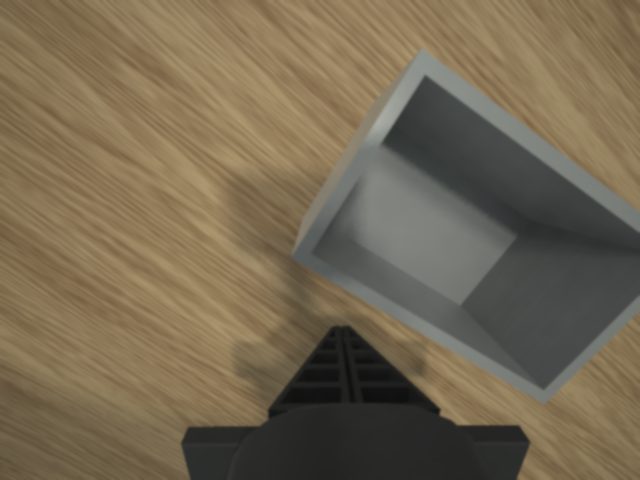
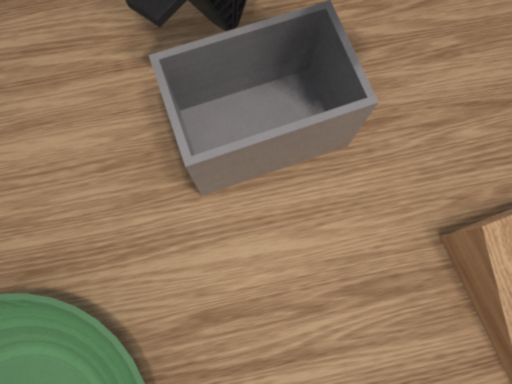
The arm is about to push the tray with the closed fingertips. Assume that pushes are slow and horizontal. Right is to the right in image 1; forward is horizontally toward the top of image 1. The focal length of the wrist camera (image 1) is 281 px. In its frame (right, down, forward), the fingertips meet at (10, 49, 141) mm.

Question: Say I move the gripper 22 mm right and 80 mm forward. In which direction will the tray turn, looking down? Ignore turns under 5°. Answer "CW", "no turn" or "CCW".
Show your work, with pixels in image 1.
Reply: The push goes from (340, 337) to (396, 173).
In image 1, it goes mostly up.
The center of mass is at (442, 228). Projected to the push's height, it's at (429, 222).
The push's line passes left of the center of mass.
Pushing up, left of the center of mass, turns it clockwise.
Answer: CW

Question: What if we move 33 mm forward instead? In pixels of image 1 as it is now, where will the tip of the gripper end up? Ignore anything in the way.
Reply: (342, 276)

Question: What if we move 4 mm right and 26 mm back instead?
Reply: (347, 380)

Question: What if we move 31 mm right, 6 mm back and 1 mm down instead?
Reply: (402, 347)
